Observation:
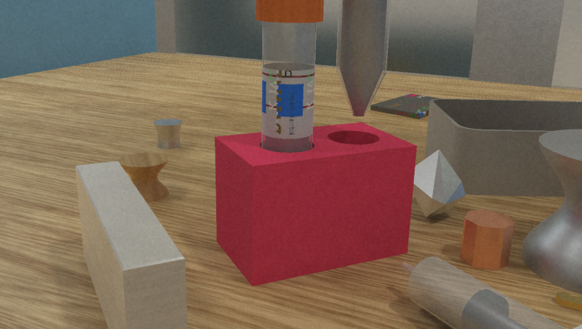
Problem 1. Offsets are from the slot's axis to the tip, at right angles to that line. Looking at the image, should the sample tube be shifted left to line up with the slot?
Yes

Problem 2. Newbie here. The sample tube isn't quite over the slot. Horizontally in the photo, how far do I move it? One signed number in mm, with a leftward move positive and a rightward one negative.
+1.9 mm
